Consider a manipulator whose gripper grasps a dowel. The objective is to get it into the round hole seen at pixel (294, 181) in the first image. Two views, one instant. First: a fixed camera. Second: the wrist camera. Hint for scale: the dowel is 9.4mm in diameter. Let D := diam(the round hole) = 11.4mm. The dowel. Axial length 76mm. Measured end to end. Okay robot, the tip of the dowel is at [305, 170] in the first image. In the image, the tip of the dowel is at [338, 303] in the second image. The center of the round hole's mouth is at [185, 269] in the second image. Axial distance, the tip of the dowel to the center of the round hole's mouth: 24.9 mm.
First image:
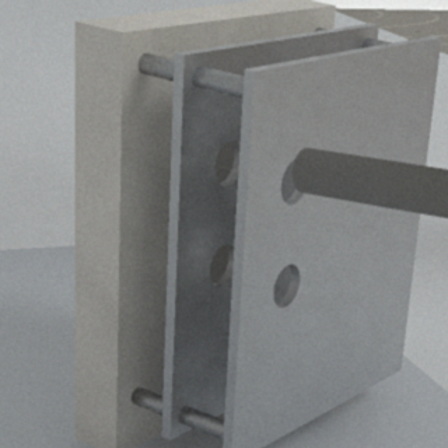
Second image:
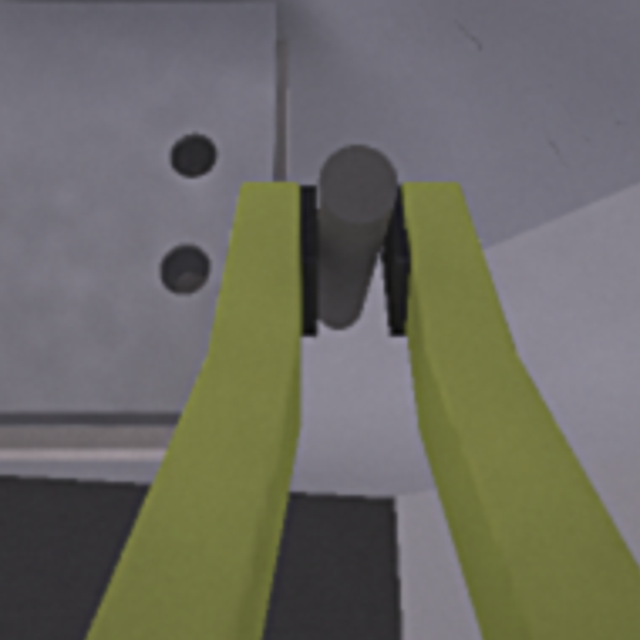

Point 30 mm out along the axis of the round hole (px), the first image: [400, 211]
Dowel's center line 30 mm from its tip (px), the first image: [429, 191]
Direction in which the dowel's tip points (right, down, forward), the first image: [-0.84, -0.23, 0.50]
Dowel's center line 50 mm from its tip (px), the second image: [349, 238]
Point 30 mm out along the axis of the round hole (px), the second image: [168, 221]
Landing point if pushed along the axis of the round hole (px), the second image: [334, 336]
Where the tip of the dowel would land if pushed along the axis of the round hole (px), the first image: [211, 144]
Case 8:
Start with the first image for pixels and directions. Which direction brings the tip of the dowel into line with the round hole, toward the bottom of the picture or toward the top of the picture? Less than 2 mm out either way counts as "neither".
Down
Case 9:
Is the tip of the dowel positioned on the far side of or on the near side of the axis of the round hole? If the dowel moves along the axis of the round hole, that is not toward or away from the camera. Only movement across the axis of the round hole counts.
Near side
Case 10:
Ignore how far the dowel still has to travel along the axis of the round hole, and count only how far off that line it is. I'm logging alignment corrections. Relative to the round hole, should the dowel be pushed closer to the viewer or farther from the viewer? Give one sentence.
It should be pushed farther from the viewer.
